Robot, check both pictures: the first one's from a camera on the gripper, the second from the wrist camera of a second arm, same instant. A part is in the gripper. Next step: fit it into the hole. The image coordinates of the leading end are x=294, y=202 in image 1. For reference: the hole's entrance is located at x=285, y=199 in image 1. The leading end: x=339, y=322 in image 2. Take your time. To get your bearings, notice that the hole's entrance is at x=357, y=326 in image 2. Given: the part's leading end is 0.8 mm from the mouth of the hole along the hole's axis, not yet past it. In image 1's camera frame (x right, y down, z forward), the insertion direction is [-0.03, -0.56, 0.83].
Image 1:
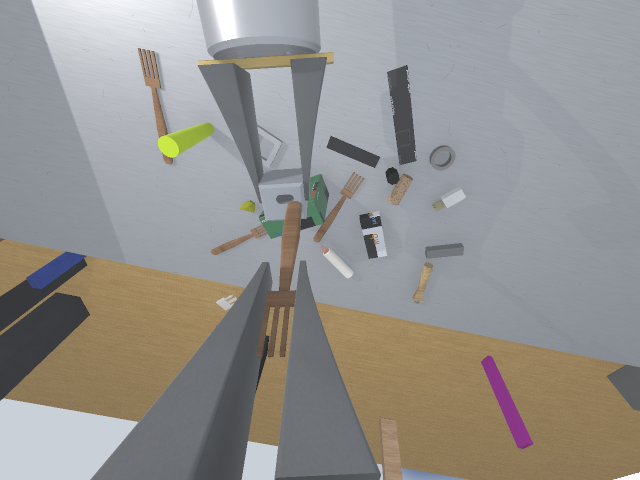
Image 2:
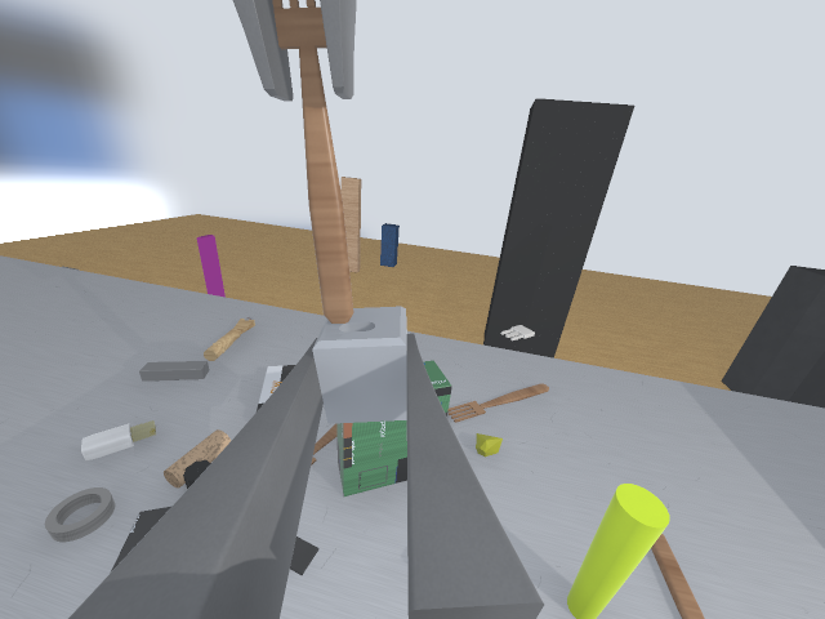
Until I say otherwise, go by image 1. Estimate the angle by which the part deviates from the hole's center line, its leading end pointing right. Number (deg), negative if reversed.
-1
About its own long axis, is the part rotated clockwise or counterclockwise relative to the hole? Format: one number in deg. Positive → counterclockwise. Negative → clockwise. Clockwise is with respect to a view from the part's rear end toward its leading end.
-2
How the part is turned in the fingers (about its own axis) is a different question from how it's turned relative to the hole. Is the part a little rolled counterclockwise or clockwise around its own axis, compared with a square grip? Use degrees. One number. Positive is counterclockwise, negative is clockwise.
0
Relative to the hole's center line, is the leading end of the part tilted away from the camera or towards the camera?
towards
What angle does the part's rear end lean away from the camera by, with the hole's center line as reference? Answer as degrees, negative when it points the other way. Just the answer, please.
+6
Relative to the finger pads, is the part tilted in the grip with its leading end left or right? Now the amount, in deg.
0°
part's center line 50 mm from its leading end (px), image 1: x=290, y=238
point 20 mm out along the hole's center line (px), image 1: x=282, y=209
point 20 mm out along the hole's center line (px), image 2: x=351, y=283
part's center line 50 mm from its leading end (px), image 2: x=325, y=202
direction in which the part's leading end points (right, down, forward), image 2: [0.02, 0.93, 0.36]
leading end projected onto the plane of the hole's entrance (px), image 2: x=339, y=323
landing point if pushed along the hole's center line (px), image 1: x=294, y=202
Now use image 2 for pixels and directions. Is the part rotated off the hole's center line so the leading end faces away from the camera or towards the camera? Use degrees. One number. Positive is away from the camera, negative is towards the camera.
-6
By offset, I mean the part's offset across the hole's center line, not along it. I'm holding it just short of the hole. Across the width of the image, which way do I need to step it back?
To the right.
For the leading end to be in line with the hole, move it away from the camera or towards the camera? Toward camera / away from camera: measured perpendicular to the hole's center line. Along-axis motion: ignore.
towards
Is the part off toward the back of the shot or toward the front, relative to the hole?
Toward the back
